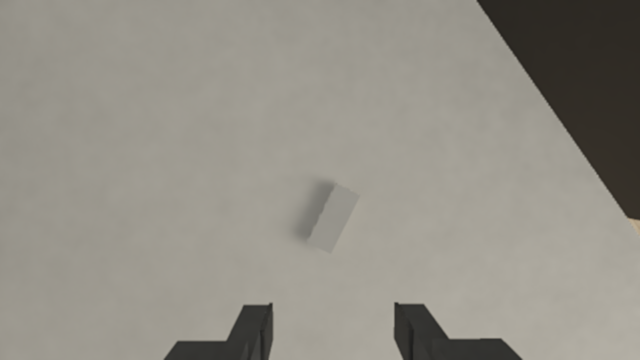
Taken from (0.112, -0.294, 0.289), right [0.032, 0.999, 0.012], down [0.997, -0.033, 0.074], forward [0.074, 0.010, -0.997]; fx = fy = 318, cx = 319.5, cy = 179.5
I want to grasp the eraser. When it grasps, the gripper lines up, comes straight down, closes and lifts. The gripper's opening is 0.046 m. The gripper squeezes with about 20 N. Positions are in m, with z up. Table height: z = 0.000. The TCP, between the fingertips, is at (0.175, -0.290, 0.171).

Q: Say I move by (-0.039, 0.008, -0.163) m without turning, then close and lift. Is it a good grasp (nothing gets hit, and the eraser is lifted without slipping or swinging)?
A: No.

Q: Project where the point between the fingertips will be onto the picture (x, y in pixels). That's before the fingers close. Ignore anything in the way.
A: (330, 182)

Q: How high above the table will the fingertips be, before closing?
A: 0.008 m

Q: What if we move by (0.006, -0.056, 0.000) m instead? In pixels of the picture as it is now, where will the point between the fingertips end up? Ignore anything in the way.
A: (188, 341)

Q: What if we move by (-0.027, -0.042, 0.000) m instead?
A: (218, 254)

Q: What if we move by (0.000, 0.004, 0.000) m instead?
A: (344, 319)

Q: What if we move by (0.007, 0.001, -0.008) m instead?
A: (334, 325)

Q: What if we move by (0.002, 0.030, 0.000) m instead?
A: (412, 323)

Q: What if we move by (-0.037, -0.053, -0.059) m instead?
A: (231, 205)

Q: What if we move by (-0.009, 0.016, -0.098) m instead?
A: (348, 233)

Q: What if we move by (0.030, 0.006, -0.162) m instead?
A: (331, 259)
